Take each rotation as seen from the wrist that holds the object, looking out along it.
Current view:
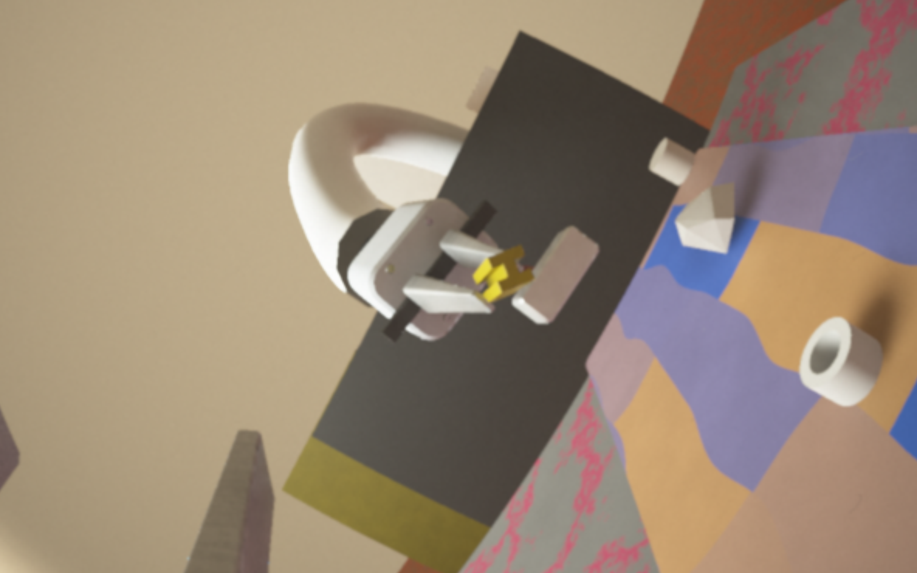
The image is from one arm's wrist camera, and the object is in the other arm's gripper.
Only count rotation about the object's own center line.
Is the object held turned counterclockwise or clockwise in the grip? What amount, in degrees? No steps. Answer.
counterclockwise, 31°
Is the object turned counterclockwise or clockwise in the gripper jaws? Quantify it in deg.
counterclockwise, 31°
